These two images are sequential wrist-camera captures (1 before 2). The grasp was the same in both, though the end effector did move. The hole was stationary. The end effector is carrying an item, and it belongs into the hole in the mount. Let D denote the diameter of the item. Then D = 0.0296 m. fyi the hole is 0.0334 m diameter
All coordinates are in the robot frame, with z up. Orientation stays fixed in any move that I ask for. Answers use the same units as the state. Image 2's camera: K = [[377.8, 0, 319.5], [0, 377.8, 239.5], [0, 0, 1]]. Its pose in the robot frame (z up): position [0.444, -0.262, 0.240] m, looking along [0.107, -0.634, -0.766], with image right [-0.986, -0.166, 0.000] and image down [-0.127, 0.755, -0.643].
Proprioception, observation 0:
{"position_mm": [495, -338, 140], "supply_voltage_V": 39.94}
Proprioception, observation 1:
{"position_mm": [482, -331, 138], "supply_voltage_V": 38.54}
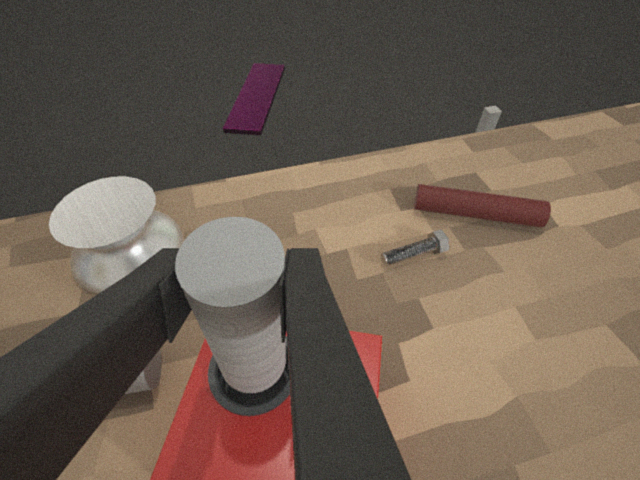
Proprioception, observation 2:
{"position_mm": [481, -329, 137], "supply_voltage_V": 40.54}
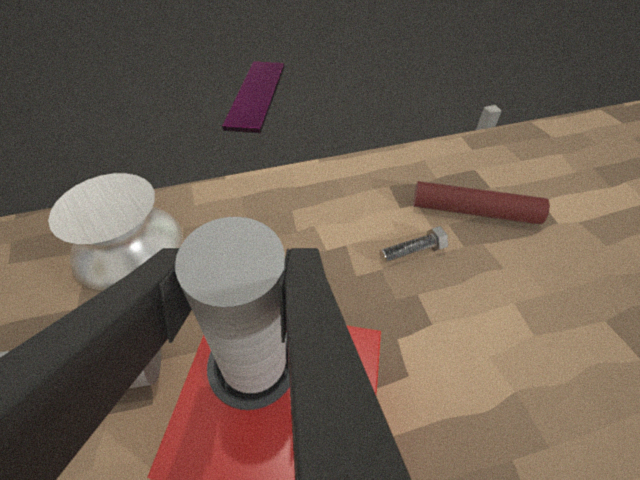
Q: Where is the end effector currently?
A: [481, -329, 137]

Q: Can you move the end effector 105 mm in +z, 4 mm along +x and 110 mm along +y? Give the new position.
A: [485, -219, 242]
